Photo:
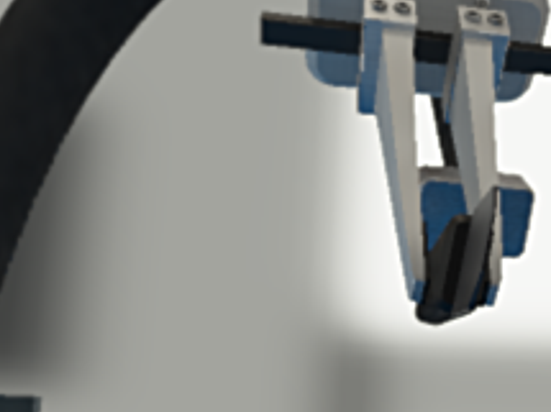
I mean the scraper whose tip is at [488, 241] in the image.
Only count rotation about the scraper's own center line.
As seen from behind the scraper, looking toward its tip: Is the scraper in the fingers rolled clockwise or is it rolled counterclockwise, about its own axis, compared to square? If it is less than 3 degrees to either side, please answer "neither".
counterclockwise
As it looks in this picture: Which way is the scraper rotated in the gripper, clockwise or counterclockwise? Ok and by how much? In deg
9 degrees clockwise
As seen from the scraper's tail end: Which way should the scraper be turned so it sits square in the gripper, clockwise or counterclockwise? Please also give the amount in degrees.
9 degrees clockwise
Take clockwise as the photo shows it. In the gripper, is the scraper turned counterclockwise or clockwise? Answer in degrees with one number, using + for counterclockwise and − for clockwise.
-9
